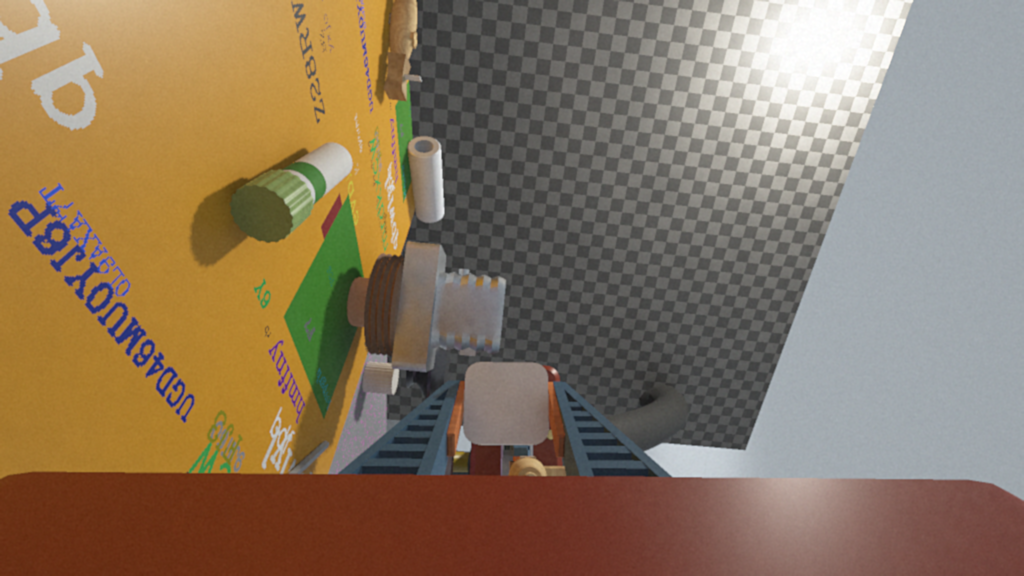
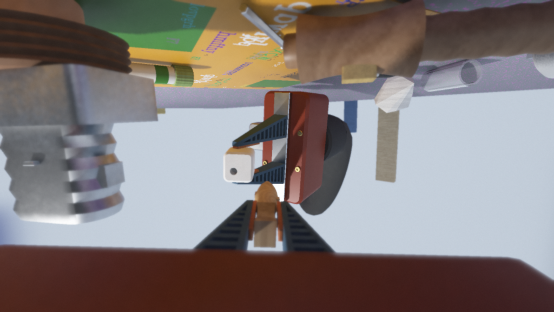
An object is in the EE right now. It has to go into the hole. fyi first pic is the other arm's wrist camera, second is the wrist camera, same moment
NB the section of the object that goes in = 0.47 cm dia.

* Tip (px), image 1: [530, 481]
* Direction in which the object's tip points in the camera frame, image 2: [-0.02, -0.22, 0.97]
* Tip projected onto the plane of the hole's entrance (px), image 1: [532, 484]
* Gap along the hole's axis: 0.99 cm
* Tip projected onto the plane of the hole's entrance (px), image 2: [267, 179]
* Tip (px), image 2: [267, 184]
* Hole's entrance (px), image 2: [233, 171]
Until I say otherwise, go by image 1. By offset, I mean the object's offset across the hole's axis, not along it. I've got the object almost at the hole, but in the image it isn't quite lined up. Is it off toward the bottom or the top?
bottom
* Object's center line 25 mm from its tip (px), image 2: [266, 200]
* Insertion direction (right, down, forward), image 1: [0.01, -0.34, -0.94]
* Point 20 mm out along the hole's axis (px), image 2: [228, 180]
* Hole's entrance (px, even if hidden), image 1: [514, 398]
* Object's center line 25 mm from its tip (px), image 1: [527, 477]
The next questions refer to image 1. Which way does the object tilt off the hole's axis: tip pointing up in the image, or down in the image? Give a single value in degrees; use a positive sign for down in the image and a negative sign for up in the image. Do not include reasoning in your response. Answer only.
0
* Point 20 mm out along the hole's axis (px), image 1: [513, 404]
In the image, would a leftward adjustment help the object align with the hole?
Yes
